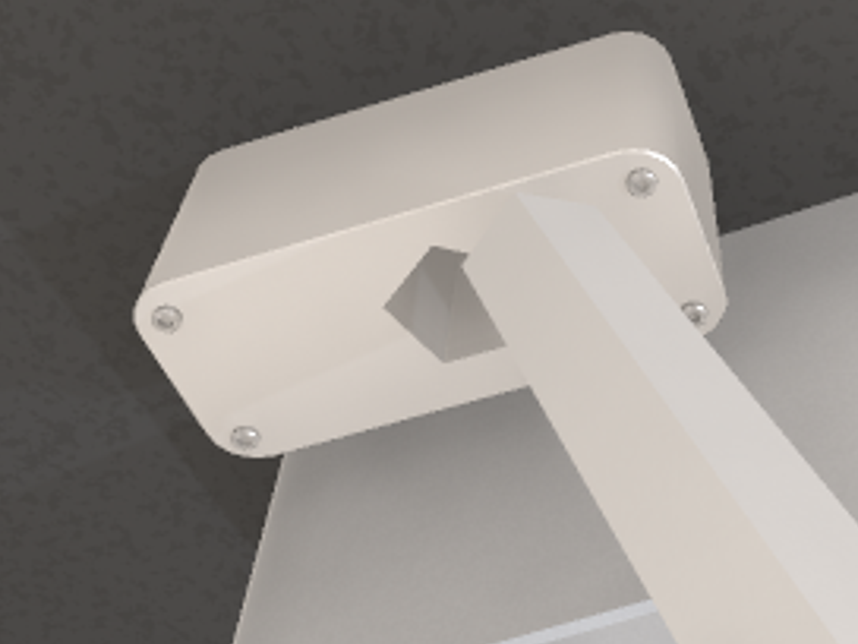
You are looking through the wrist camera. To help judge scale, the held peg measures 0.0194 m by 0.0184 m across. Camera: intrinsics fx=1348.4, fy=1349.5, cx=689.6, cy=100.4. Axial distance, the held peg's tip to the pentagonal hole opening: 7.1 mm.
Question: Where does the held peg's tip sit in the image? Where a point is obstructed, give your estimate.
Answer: x=533, y=250
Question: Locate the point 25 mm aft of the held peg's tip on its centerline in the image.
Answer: x=598, y=345
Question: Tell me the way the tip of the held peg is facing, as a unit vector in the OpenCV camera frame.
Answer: [-0.40, -0.35, 0.84]
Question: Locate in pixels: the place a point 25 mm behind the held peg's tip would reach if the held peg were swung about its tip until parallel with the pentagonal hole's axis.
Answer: x=525, y=378
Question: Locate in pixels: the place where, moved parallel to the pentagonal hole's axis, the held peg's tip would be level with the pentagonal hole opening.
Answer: x=535, y=219
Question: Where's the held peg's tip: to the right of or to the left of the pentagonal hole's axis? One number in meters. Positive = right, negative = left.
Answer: 0.0089
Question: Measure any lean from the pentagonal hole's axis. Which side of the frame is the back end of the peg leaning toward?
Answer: Right
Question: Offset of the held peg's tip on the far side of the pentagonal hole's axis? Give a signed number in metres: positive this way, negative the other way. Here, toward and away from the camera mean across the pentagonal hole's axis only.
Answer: -0.0161
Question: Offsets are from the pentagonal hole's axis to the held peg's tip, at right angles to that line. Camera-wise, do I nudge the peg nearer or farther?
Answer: farther
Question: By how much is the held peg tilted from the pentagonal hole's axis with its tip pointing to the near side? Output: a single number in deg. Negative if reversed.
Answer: -10.7
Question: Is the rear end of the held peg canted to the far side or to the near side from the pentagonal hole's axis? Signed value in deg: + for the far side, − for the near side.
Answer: -10.7
